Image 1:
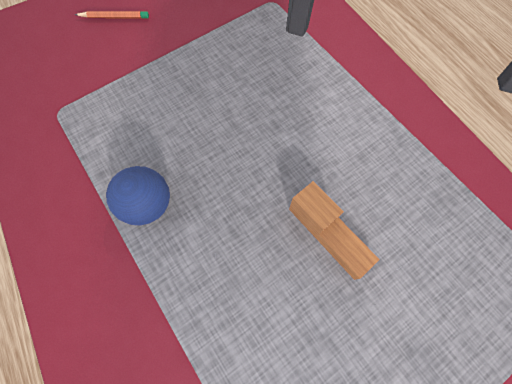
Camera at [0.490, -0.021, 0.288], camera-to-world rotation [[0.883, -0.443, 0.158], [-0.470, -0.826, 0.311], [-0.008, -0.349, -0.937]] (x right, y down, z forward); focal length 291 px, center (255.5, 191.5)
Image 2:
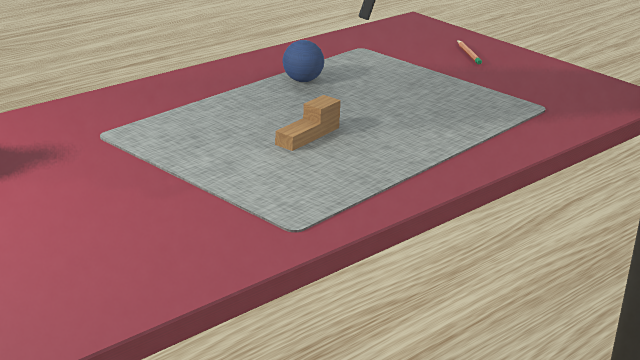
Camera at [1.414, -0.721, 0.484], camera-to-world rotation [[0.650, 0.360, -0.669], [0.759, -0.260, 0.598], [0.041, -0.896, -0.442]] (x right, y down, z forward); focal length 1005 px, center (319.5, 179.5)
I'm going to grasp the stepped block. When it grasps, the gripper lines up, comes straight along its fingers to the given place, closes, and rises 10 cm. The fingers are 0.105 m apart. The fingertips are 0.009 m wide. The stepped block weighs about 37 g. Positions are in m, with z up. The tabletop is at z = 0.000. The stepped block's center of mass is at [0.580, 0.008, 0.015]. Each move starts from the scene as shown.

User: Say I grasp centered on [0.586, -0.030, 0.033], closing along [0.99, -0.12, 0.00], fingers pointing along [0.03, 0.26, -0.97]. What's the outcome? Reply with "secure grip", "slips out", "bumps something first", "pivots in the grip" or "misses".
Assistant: misses

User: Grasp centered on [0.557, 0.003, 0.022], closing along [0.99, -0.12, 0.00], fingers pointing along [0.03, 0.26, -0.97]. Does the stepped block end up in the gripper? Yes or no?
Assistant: No

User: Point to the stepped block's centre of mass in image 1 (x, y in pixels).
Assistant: [326, 225]

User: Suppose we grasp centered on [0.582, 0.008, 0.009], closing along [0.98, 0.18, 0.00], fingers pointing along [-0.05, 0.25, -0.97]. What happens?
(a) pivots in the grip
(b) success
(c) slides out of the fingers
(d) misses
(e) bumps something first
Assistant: b

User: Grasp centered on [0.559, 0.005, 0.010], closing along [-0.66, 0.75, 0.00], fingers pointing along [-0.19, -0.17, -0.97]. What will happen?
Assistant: A finger hits the stepped block on the way in.

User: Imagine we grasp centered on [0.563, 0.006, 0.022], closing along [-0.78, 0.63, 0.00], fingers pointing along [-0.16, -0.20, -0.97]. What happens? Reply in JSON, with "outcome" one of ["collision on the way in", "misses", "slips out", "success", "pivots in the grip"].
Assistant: {"outcome": "slips out"}
